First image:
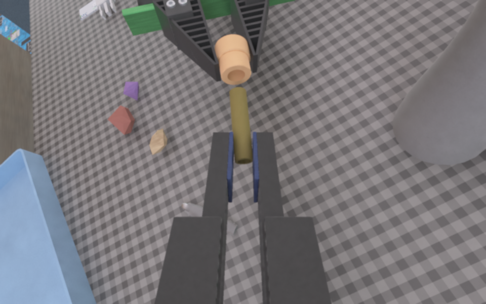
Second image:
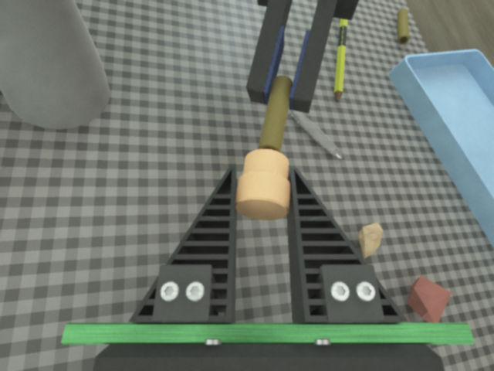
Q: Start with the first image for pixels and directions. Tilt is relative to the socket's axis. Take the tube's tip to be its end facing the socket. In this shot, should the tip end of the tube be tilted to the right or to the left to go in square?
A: It should be tilted to the left.
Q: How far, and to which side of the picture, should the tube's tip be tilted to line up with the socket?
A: 4° to the left
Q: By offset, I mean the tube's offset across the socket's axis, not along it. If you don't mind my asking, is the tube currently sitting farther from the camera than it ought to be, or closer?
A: farther
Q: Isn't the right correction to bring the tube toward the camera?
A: Yes
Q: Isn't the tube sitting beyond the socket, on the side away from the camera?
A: Yes
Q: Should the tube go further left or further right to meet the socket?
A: right
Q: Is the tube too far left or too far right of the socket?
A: left
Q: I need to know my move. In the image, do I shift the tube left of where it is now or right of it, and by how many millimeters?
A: Right of it, 1 mm
